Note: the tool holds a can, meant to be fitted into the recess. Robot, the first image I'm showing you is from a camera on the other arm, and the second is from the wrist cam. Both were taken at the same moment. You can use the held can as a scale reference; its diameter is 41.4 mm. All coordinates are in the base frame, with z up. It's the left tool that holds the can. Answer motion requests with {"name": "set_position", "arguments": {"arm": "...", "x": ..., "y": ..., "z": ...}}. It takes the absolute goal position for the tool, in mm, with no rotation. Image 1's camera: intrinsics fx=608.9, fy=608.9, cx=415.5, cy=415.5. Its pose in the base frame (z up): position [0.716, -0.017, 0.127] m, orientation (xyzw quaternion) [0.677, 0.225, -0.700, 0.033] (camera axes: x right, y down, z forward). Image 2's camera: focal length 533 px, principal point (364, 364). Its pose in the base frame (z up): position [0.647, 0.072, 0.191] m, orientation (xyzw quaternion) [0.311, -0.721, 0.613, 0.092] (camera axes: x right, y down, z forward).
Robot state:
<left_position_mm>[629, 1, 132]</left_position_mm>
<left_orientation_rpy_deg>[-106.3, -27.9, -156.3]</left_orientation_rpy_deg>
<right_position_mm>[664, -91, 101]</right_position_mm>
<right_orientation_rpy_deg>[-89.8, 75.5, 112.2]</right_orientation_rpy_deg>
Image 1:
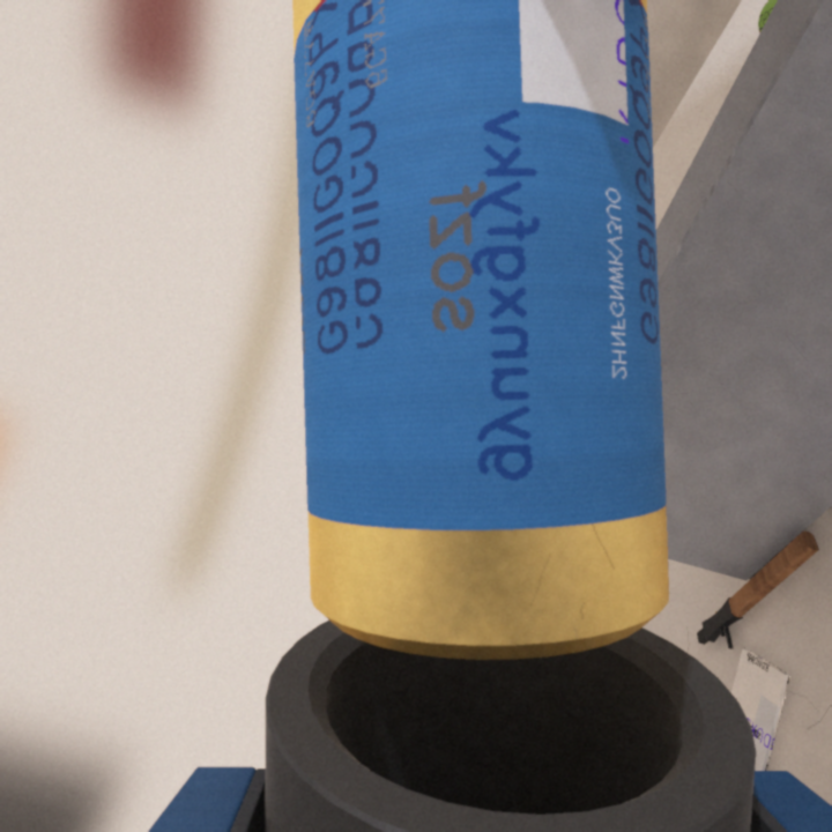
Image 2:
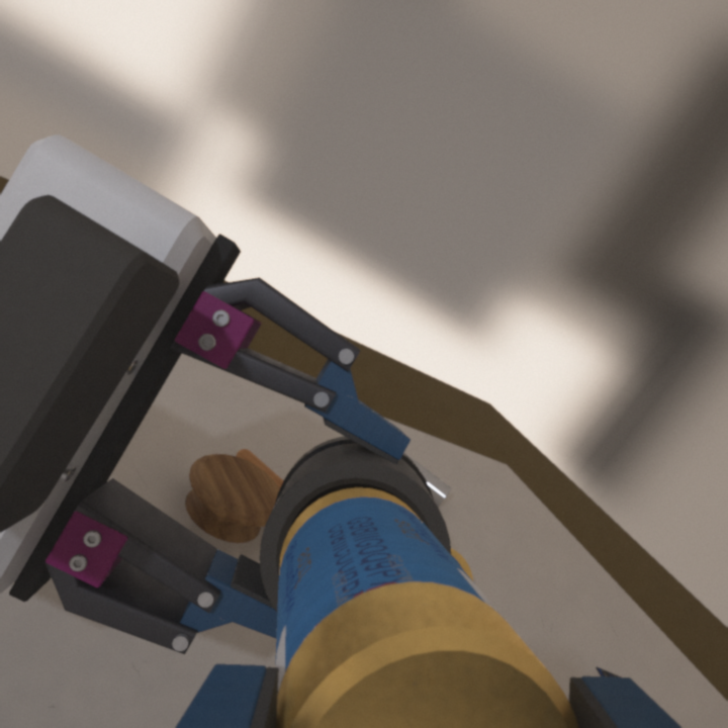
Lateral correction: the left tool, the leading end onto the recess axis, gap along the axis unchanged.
{"name": "set_position", "arguments": {"arm": "left", "x": 628, "y": 1, "z": 130}}
